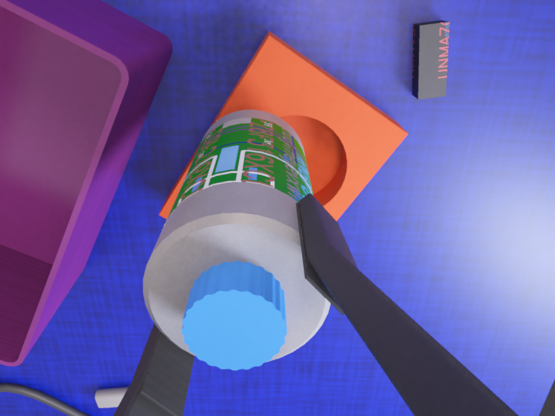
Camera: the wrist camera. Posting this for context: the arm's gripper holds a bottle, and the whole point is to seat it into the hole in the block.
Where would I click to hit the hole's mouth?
(293, 167)
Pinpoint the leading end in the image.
(251, 161)
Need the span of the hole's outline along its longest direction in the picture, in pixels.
107 px
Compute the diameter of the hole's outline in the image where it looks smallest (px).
99 px
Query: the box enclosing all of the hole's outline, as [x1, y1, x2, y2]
[240, 115, 347, 215]
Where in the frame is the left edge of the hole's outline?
(240, 169)
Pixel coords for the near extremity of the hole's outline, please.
(293, 115)
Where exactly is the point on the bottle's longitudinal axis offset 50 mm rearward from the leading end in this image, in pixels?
(247, 207)
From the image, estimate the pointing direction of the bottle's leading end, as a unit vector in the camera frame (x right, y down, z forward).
[-0.02, -0.45, 0.89]
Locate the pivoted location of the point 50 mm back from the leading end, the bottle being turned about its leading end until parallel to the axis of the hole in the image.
(247, 207)
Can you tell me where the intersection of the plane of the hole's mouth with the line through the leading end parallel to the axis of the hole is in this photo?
(253, 150)
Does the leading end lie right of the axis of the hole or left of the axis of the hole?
left
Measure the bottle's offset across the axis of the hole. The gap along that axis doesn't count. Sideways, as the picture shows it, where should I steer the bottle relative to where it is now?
Further right
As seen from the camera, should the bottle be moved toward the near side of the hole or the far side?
far
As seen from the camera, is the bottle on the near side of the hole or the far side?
near
